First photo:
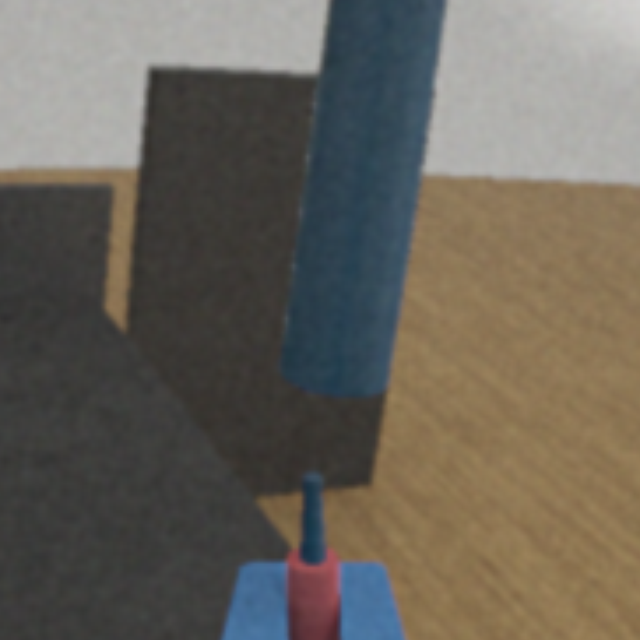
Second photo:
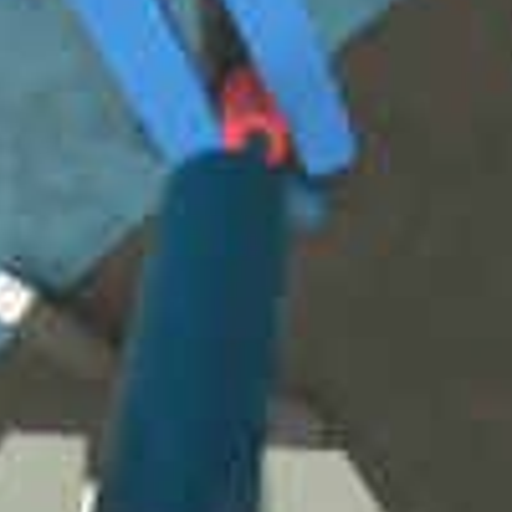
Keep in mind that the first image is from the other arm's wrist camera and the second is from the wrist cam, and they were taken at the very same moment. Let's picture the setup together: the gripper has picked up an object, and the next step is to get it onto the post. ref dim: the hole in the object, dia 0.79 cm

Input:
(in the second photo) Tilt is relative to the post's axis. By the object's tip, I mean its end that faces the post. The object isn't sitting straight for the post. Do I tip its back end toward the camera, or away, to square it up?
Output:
Toward

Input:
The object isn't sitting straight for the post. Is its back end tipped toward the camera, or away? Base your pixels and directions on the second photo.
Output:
Away

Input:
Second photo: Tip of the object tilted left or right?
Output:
Right

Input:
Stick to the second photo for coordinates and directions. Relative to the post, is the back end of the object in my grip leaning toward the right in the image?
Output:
No

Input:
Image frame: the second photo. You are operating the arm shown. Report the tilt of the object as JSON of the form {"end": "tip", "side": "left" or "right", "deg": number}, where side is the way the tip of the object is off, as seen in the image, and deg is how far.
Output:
{"end": "tip", "side": "right", "deg": 6}

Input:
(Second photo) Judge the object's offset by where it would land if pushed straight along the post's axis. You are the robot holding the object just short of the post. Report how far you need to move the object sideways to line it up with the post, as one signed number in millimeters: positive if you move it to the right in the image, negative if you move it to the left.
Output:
+3.2 mm

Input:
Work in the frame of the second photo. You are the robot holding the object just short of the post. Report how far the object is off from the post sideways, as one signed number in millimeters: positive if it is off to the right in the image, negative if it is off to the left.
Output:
-3.2 mm

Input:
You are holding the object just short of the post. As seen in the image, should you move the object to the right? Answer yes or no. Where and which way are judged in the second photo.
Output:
Yes

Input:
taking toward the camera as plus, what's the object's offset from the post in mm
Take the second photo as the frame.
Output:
+2.2 mm

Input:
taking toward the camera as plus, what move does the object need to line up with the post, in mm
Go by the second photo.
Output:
-2.2 mm
